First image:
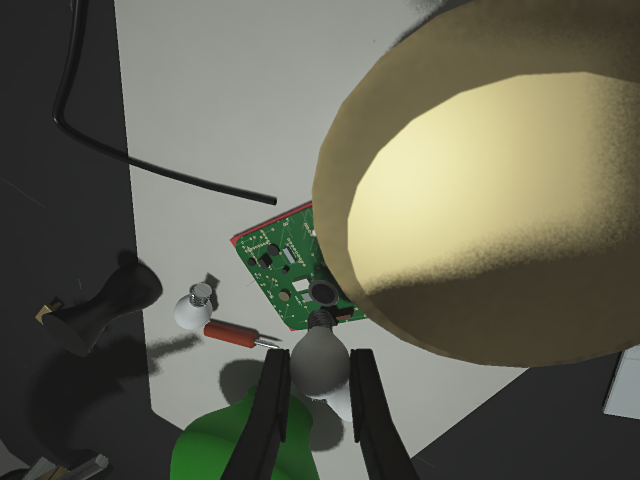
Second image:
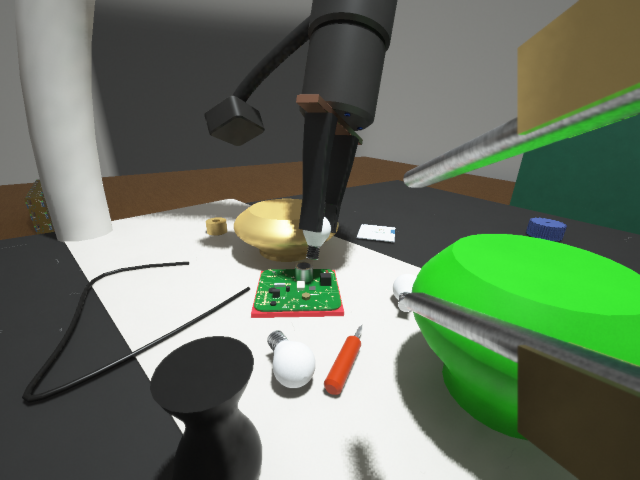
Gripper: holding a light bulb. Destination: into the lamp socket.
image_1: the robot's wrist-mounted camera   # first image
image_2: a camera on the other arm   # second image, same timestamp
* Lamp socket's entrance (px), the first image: (322, 294)
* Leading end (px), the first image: (320, 317)
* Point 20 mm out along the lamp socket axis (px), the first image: (308, 321)
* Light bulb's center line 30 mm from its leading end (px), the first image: (320, 370)
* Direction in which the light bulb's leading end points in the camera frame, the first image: [0.00, -0.48, 0.88]
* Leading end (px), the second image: (312, 258)
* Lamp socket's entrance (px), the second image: (304, 265)
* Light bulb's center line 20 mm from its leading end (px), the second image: (315, 236)
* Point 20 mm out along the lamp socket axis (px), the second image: (304, 245)
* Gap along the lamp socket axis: 8.6 mm
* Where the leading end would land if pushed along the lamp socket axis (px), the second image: (311, 266)
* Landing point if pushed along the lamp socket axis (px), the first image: (325, 305)

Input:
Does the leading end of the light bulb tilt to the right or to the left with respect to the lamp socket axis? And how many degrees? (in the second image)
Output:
Left, 8°

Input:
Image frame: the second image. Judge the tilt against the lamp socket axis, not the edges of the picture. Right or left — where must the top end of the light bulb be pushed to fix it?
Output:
It must be pushed to the left.

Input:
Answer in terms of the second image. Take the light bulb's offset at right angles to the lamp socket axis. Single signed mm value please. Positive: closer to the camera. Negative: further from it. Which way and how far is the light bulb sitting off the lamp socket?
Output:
2.3

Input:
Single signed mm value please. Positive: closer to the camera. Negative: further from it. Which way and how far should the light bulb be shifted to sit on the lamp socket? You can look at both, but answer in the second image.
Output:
-2.3

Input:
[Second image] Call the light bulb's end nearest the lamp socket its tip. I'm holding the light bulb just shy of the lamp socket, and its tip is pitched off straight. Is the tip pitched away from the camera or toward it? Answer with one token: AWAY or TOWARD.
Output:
TOWARD

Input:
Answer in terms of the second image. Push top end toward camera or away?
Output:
toward

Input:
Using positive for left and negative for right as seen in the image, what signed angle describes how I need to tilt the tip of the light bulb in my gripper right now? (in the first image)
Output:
-18°

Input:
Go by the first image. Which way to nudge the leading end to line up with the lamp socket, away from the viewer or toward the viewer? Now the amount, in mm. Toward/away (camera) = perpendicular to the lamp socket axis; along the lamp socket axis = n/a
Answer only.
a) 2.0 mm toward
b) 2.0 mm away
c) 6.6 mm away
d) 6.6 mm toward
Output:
d
